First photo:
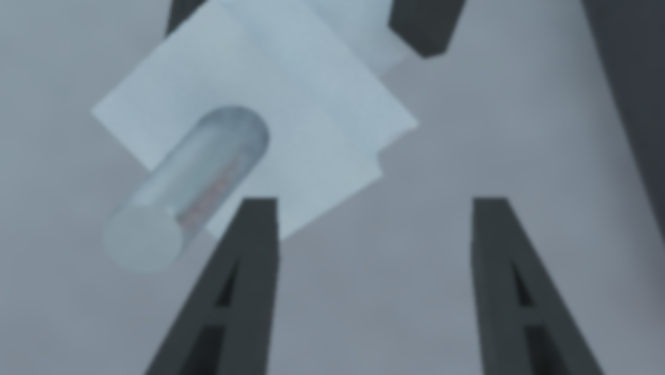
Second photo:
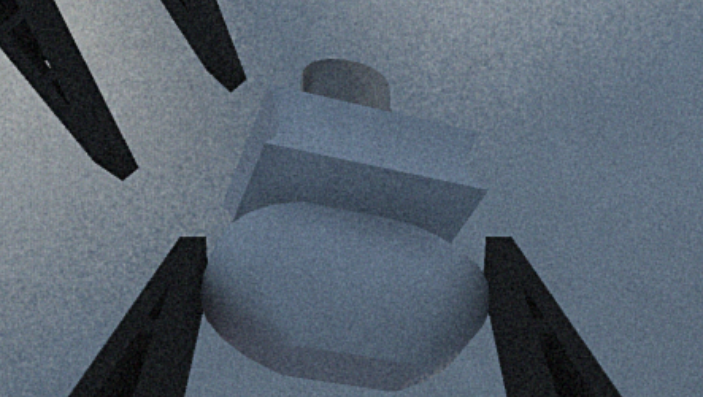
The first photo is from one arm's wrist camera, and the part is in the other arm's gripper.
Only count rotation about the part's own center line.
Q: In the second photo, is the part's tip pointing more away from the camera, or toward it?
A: Away

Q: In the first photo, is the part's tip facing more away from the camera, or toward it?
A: Toward

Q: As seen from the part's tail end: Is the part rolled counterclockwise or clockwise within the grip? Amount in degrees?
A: Clockwise, 18.3 degrees
